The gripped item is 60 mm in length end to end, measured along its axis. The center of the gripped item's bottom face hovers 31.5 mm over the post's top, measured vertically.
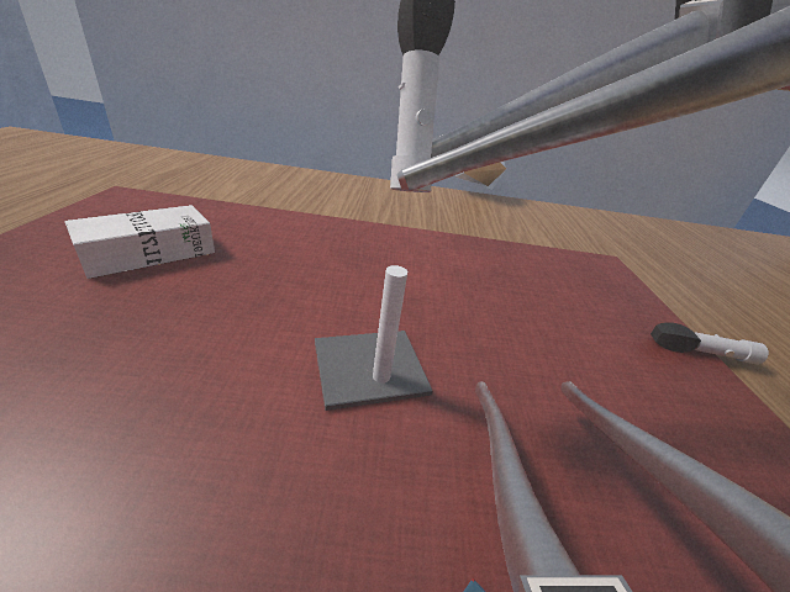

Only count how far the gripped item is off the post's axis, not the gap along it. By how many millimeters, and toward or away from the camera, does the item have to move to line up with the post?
4 mm away from the camera.
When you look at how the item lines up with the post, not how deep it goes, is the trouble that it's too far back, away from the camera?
No
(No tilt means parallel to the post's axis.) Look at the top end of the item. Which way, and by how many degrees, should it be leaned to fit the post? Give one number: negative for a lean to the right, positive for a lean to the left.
-4°
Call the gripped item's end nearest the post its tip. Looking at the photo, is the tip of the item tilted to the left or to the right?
To the right.
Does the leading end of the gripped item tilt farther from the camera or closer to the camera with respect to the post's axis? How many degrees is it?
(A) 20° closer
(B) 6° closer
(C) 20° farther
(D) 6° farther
A
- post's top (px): (396, 271)
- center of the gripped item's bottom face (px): (410, 190)
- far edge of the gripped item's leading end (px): (410, 191)
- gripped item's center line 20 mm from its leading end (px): (416, 121)
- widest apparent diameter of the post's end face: 22 px
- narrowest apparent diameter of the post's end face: 11 px
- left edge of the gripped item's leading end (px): (390, 189)
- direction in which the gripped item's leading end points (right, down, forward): [-0.08, 0.97, 0.23]
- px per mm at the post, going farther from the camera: 1.3
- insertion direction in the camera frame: [-0.13, 0.82, 0.55]
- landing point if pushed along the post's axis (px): (397, 276)
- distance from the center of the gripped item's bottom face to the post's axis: 4 mm
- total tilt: 21°
